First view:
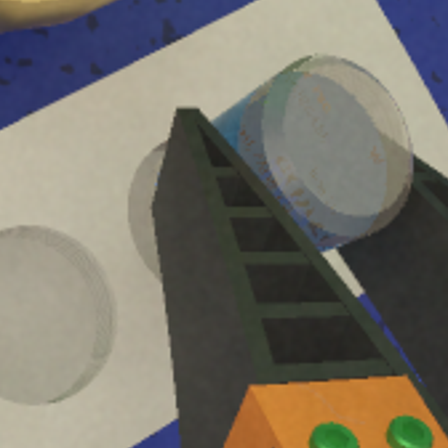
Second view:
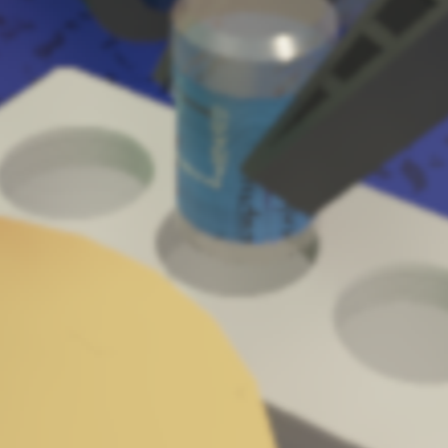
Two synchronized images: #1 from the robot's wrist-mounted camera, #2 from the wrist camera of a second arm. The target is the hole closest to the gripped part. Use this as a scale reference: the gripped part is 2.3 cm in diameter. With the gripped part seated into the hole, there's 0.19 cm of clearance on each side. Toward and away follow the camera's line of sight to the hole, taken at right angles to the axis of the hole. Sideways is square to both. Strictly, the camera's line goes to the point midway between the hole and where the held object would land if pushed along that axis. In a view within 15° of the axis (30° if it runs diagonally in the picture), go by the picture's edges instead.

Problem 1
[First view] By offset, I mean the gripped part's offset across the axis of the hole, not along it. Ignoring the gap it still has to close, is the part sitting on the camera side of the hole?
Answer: Yes
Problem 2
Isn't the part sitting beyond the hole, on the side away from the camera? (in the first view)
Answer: No
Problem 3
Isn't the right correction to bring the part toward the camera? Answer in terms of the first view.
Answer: No
